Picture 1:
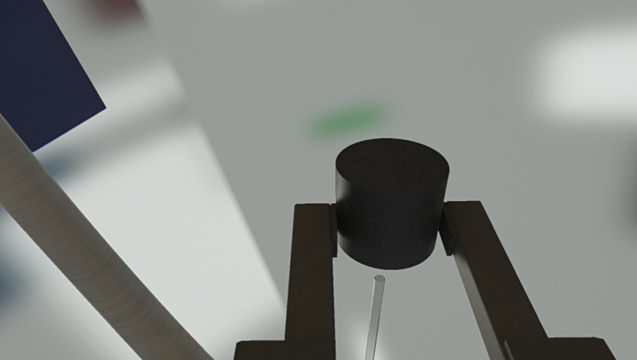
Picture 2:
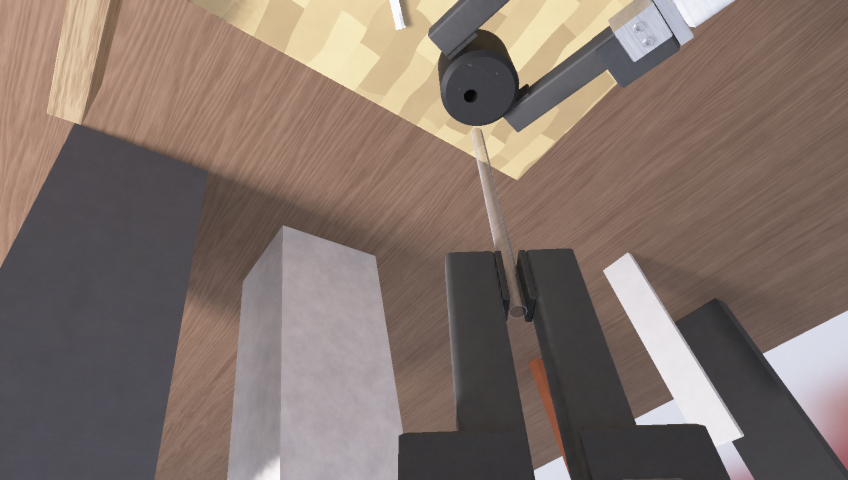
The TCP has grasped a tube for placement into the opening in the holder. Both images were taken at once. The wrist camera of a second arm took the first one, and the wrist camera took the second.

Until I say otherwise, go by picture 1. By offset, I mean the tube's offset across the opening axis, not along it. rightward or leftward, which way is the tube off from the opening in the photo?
rightward
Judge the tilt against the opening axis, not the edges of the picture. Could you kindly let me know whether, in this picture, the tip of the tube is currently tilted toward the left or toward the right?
The tip is tilted toward the right.
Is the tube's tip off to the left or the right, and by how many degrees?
The right, 1.7°
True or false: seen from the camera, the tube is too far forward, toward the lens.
False
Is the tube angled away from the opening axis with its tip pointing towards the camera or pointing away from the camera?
away
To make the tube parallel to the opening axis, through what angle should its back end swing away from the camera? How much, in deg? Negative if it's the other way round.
2.0
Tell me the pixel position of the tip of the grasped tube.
(379, 278)
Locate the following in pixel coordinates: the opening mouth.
(378, 230)
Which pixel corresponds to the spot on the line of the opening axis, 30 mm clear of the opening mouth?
(374, 284)
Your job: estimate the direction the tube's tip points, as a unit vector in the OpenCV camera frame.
[0.00, -0.86, -0.52]
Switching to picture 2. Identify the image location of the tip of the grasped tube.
(476, 132)
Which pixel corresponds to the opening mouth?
(470, 96)
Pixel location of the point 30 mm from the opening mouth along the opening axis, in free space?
(477, 126)
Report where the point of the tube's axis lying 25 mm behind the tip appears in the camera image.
(483, 161)
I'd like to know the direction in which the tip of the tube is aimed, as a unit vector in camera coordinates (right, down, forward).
[-0.01, -0.60, 0.80]
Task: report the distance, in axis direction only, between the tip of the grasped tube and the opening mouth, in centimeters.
2.88
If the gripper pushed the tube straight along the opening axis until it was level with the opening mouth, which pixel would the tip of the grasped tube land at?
(470, 103)
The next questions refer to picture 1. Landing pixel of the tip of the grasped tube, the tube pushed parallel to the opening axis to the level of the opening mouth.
(384, 226)
